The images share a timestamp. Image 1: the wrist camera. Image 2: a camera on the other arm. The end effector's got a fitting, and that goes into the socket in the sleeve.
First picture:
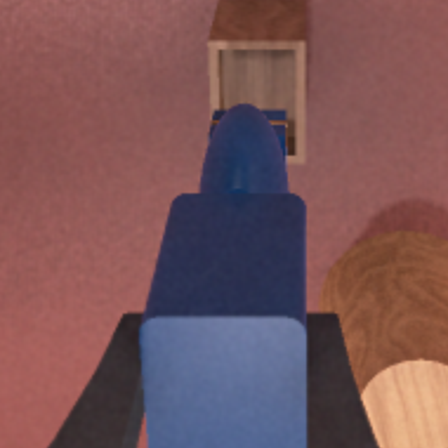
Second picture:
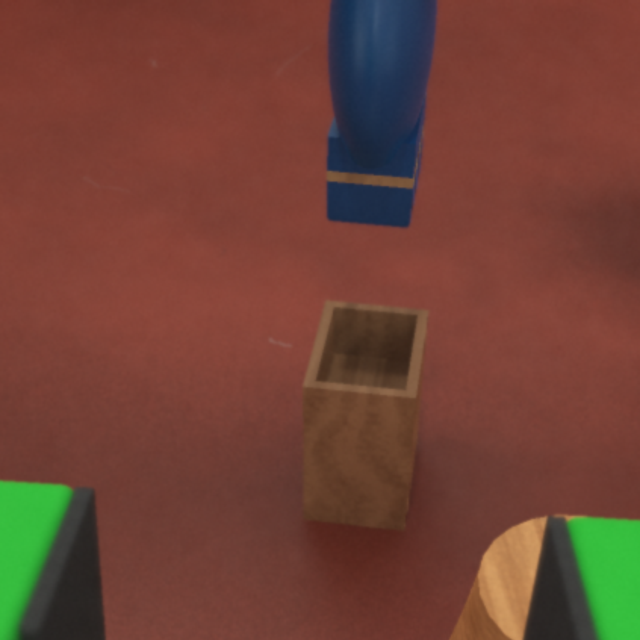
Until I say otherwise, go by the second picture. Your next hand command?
It's lined up and straight, so guide it straight in.

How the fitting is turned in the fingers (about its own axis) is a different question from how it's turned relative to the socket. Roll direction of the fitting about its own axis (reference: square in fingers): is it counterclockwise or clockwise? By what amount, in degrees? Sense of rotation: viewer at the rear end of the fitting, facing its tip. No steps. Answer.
0°

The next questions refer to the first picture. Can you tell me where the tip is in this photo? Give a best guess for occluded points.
[251, 159]

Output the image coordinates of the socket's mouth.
[257, 103]

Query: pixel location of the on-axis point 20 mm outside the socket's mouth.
[253, 142]

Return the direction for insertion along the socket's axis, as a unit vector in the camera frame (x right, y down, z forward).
[0.00, -0.46, 0.89]

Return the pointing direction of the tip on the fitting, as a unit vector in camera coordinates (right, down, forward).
[0.00, -0.46, 0.89]

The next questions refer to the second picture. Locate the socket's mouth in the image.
[368, 346]

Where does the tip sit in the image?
[375, 194]

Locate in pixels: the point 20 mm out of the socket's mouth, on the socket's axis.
[373, 241]

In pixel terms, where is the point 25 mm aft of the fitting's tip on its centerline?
[383, 23]

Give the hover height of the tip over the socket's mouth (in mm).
28.0 mm

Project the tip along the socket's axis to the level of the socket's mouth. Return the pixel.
[368, 346]

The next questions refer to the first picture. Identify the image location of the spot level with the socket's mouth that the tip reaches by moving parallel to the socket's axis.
[257, 103]
